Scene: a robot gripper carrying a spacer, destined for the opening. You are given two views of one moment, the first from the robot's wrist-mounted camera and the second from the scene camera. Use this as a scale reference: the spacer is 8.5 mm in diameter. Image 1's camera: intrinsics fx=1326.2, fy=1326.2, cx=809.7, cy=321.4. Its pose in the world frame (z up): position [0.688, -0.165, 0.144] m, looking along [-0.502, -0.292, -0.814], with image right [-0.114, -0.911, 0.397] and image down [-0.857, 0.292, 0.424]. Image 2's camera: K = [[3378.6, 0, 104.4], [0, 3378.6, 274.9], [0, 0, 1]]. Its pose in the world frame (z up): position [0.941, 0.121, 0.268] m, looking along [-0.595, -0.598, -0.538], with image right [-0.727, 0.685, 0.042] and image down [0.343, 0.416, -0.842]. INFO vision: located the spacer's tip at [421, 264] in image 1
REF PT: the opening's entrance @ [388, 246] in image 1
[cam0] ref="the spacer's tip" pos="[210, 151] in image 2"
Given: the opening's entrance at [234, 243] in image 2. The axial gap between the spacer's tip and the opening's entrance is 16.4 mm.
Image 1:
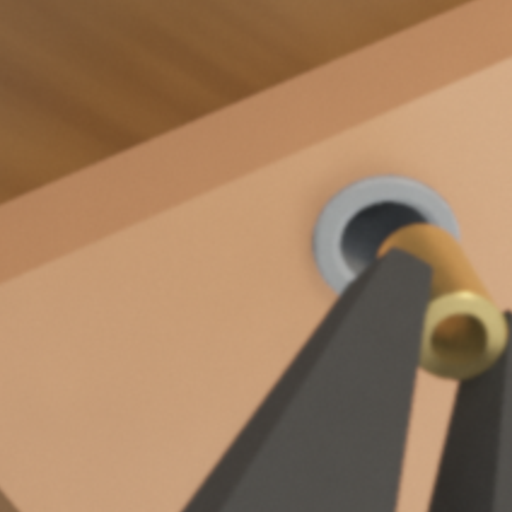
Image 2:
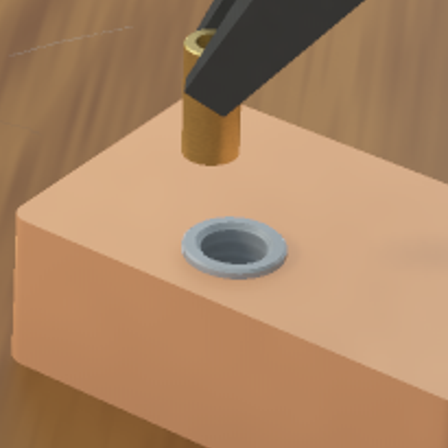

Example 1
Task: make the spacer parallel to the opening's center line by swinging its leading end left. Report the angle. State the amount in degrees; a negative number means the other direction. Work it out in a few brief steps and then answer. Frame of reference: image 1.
Leading end at [421, 264]
10 mm back along its center line: [441, 303]
If it were straight, that would be at [438, 306]
The difference has a component of 4.0 px right
At about 11.13 px/mm, that's 4.0 / 11.13 = 0.4 mm
Its rear end leans asin(0.4 / 10) = 2° that way, so its leading end points left
Final answer: -2

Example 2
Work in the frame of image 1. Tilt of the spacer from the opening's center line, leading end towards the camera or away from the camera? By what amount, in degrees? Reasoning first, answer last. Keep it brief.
If it were straight, the spacer would be seen about 25° from end-on
It's seen about 24° from end-on
Its rear end leans 25 - 24 = 1° towards the camera, so its leading end points away from the camera
Final answer: Away, 1°

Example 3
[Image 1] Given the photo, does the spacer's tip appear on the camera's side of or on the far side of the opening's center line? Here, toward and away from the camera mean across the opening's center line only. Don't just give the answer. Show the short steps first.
Image 1: leading end at [421, 264], opening at [388, 246]
Image 2: leading end at [210, 151], opening at [234, 243]
Let g be the gap along the axis, d the offset away from image 1's camera, and s the offset to the right in image 1
s ≈ 2.4 mm
In image 1 it looks 2.7 mm out along the axis: 0.4 g + 0.92 d - 0.02 s = 2.7
In image 2 it looks 13.0 mm out along the axis: 0.85 g + 0.41 d + 0.33 s = 13.0
Solving: g = 16.4 mm, d = -4.1 mm
Final answer: Camera's side
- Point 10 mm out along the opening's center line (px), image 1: [402, 282]
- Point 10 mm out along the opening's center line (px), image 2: [238, 185]
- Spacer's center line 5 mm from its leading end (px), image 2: [211, 121]
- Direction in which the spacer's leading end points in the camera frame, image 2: [-0.01, 0.85, 0.53]
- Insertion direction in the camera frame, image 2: [-0.04, 0.84, 0.54]
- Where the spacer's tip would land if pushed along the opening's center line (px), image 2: [203, 247]
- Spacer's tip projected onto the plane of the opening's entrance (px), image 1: [397, 206]

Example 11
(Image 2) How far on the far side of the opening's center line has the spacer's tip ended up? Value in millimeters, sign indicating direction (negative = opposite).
-1.7

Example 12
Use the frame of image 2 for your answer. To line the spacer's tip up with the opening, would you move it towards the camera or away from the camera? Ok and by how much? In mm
Away, 1.7 mm
